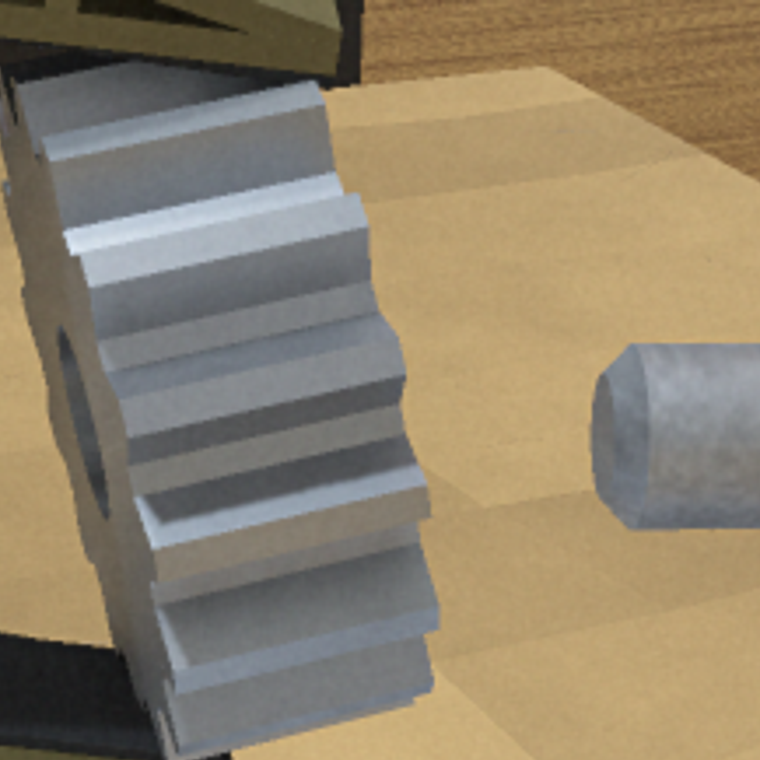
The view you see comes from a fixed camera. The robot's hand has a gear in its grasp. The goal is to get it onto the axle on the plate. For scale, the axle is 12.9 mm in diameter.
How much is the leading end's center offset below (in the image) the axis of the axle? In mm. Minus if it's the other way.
-4.9
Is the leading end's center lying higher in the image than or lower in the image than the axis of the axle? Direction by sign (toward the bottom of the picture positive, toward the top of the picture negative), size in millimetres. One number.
-4.9
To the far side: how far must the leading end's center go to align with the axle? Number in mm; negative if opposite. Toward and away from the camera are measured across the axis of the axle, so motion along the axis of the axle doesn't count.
0.9
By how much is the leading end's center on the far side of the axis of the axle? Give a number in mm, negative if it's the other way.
-0.9
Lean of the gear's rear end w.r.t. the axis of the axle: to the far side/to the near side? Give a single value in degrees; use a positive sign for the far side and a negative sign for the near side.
-4.1
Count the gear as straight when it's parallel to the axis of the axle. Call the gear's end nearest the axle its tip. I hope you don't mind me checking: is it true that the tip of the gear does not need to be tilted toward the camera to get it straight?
No
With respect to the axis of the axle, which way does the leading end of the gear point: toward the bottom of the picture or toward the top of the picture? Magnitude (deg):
up, 12.6°
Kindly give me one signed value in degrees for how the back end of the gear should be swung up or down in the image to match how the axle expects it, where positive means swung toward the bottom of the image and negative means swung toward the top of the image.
-12.6°
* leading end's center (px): (333, 365)
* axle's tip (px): (602, 437)
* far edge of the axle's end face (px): (590, 436)
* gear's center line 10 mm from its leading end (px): (191, 398)
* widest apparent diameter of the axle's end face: 128 px
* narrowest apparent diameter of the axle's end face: 24 px
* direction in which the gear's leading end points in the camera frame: [0.95, -0.25, 0.20]
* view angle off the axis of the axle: 78.9°
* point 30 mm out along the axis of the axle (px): (167, 438)
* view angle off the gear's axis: 79.7°
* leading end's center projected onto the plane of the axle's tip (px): (605, 366)
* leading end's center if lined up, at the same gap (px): (332, 438)
